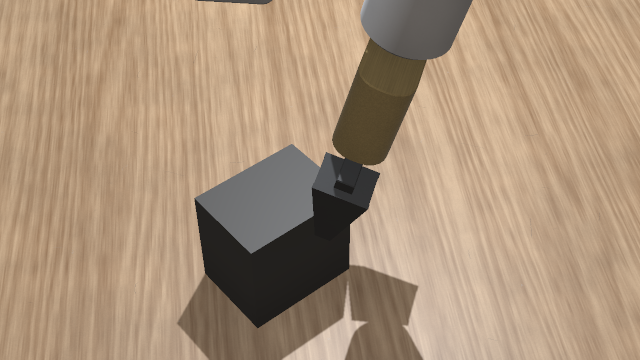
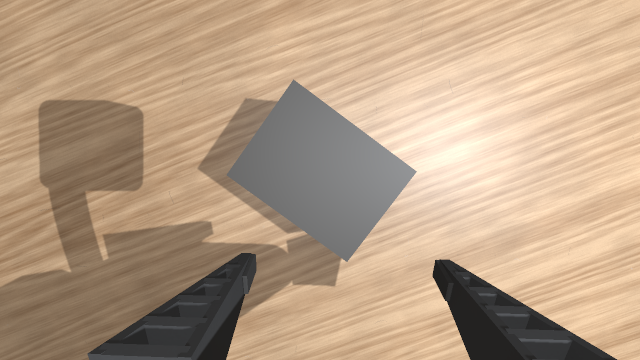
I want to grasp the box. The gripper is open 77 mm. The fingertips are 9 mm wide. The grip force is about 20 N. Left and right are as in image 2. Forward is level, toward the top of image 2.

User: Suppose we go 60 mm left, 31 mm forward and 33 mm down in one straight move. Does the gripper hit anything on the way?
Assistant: Yes
